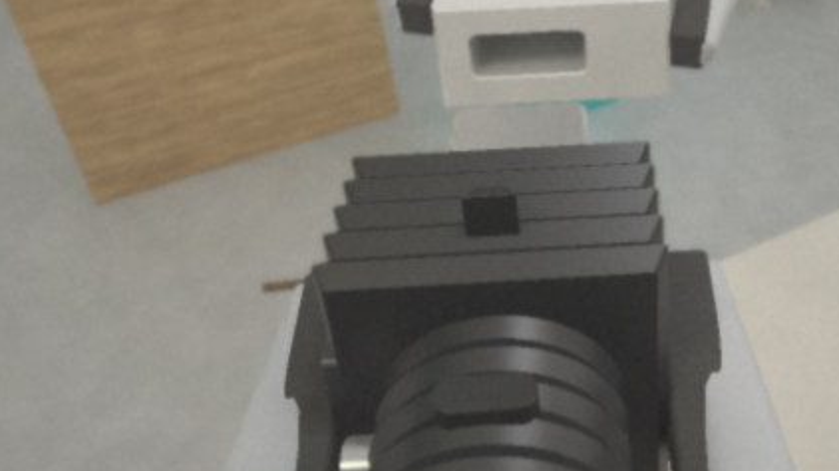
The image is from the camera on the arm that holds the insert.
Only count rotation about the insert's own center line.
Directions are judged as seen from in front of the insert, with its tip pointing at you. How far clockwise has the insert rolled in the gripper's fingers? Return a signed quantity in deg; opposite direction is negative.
0.0
